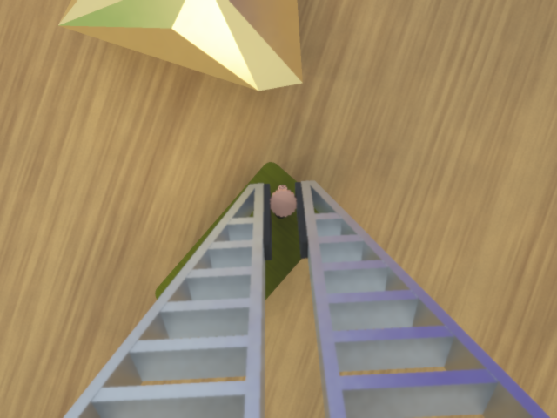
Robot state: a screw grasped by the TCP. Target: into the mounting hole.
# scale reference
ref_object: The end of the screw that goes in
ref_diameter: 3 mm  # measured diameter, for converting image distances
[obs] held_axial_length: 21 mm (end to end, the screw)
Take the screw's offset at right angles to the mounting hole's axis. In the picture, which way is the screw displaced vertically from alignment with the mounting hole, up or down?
Up
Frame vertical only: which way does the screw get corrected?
Toward the bottom
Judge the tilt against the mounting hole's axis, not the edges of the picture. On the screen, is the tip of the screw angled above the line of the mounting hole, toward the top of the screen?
Yes
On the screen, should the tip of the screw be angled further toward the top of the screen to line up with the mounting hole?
No
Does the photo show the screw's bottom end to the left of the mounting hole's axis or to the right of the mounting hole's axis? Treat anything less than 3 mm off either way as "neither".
neither
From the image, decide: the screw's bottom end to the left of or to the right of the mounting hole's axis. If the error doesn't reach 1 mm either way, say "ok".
ok
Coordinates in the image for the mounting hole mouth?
[280, 212]
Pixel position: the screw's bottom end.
[282, 189]
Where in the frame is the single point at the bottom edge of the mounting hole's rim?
[280, 218]
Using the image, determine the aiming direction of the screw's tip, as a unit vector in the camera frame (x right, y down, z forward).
[0.00, -0.22, 0.98]
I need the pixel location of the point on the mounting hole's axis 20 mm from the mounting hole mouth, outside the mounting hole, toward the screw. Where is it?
[280, 213]
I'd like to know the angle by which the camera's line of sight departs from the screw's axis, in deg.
10 degrees
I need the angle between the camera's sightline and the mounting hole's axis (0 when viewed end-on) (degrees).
1 degree
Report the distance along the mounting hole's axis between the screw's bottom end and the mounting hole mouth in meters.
Can't tell exactly when looking along the axis: about 0.0000 to 0.0120 m. A look from the side would help.
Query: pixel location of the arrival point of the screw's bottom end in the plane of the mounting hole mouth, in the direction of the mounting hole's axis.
[282, 189]
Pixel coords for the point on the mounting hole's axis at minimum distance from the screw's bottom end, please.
[280, 212]
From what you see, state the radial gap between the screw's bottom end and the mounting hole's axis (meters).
0.0073 m
